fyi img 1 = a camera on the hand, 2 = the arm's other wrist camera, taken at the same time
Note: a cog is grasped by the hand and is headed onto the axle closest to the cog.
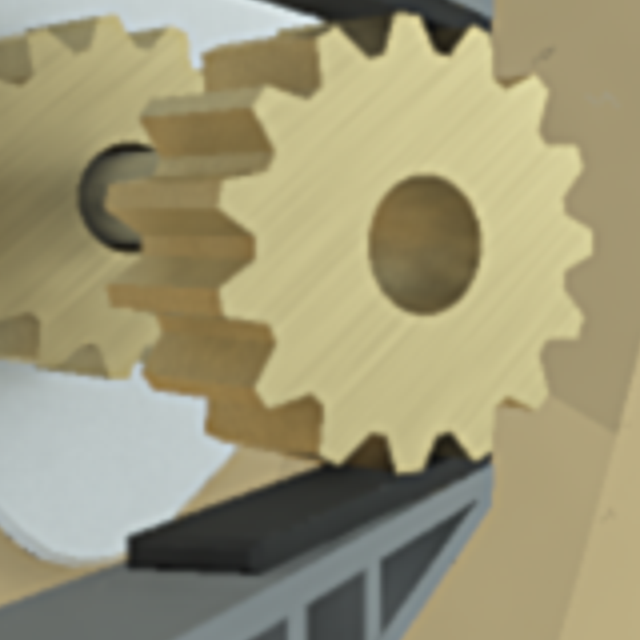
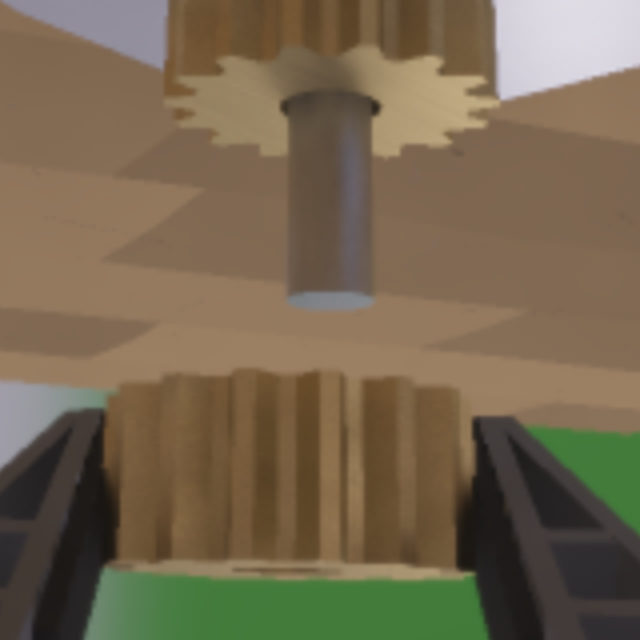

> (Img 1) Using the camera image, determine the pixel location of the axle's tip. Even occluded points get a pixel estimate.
(249, 195)
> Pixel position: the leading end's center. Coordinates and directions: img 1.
(308, 242)
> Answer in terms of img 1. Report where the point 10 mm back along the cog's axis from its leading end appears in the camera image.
(387, 244)
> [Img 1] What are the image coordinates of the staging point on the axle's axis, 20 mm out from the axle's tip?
(401, 192)
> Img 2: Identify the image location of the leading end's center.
(288, 400)
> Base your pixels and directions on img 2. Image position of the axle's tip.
(330, 301)
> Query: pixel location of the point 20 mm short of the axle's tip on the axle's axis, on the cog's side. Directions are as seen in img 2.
(330, 526)
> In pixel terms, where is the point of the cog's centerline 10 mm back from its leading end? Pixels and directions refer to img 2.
(287, 516)
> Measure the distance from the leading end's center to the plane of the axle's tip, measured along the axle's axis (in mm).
9 mm
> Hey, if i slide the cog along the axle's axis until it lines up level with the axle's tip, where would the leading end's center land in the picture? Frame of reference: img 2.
(289, 299)
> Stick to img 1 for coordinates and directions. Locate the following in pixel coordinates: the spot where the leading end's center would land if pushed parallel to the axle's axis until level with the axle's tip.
(242, 241)
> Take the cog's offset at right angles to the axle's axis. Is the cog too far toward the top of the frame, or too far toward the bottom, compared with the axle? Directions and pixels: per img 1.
Too far toward the bottom
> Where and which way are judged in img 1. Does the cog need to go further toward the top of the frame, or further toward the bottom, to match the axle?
Further toward the top
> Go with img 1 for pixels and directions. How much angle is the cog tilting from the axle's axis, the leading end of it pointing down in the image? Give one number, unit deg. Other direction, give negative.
0
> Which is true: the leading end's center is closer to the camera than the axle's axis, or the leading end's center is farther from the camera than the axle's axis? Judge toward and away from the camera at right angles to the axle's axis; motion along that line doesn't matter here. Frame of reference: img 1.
Closer
